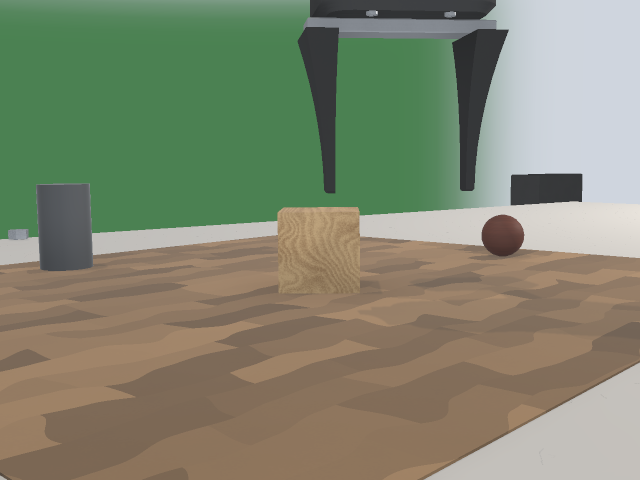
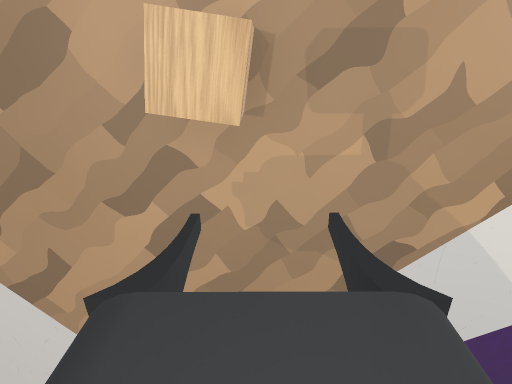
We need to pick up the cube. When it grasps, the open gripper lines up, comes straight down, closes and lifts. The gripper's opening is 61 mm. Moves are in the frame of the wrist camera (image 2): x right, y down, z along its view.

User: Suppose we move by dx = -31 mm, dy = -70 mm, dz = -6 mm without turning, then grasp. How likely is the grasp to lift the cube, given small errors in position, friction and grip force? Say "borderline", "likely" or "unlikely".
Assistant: likely

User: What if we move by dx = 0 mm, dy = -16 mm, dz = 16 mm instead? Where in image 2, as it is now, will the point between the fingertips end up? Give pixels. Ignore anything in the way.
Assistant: (264, 186)

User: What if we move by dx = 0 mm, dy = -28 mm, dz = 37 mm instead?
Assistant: (262, 167)
